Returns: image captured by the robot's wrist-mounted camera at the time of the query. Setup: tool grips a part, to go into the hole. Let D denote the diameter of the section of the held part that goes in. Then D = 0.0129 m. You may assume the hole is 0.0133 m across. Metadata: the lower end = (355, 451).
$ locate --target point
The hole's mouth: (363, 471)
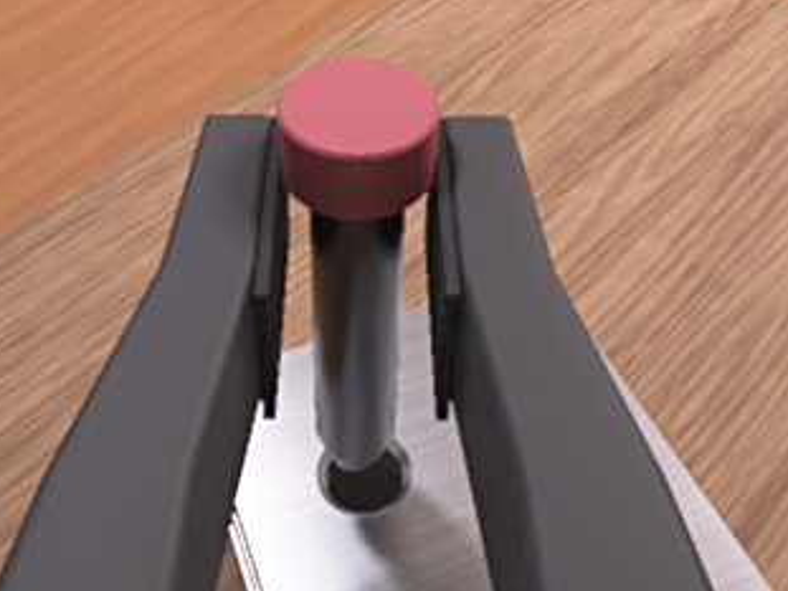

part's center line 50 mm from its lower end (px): (357, 235)
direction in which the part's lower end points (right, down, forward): [-0.01, 0.81, 0.59]
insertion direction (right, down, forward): [0.03, 0.80, 0.60]
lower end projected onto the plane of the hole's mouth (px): (357, 478)
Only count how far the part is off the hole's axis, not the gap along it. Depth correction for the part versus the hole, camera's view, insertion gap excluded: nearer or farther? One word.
farther
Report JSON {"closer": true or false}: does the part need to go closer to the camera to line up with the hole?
{"closer": false}
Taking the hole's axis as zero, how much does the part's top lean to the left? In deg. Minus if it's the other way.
-3
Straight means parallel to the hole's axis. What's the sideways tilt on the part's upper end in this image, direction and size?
Right, 3°
